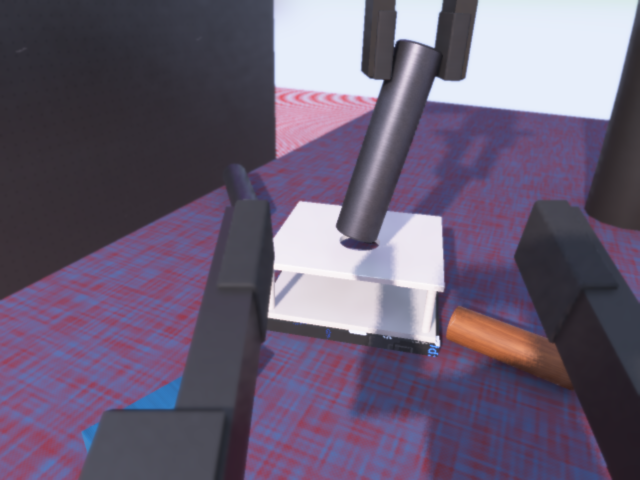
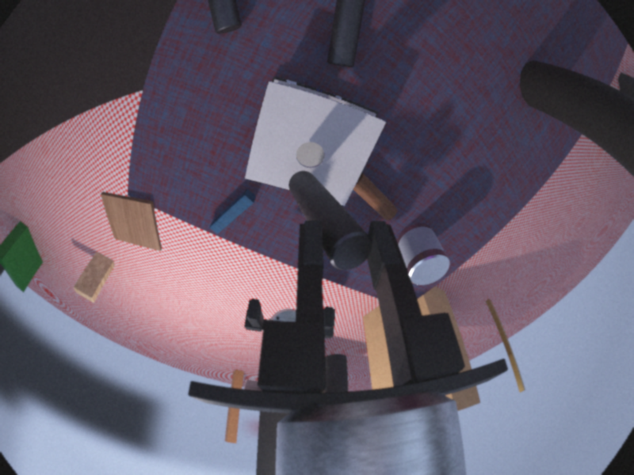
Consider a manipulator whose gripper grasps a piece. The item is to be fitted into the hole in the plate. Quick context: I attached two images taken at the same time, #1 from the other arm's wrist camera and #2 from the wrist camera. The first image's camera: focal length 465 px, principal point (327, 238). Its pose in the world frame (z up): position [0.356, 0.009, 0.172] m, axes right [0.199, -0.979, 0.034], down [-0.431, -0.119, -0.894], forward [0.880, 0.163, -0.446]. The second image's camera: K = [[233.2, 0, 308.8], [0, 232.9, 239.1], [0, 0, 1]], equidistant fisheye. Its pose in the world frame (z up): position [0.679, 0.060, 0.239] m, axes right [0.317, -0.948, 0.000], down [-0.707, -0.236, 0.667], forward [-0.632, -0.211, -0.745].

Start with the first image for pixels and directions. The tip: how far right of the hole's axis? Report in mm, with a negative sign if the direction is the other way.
-2.7
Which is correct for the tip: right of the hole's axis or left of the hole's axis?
Left
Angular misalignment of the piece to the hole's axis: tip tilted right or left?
Left
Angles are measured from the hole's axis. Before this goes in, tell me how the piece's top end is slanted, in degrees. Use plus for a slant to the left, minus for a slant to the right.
-15°
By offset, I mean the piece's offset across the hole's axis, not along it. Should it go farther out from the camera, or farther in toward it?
Farther out from the camera, 21.5 mm.
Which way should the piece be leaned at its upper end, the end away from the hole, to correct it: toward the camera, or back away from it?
Toward the camera
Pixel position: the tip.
(355, 234)
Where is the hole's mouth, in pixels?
(359, 241)
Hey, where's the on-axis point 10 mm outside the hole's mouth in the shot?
(360, 226)
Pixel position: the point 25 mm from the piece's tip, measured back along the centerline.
(370, 192)
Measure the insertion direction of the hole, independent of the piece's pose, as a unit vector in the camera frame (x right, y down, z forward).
[-0.03, 0.89, 0.45]
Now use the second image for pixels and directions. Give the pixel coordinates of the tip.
(302, 183)
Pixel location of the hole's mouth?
(310, 155)
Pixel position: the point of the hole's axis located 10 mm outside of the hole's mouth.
(310, 159)
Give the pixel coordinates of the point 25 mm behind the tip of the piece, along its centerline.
(310, 194)
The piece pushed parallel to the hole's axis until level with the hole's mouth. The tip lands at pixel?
(302, 175)
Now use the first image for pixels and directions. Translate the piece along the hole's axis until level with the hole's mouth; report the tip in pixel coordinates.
(353, 257)
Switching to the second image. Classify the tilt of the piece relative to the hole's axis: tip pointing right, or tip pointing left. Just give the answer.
Left
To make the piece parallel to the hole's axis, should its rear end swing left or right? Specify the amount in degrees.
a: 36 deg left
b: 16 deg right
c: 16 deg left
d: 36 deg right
c
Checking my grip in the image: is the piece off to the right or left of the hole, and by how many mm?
Left, 6.5 mm
